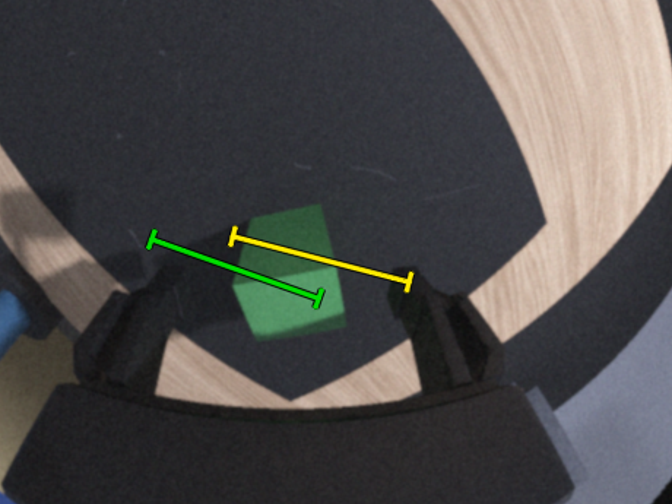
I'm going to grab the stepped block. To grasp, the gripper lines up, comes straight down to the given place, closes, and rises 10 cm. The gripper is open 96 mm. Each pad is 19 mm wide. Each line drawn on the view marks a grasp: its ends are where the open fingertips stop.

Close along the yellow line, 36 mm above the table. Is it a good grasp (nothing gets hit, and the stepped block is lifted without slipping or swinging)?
Yes
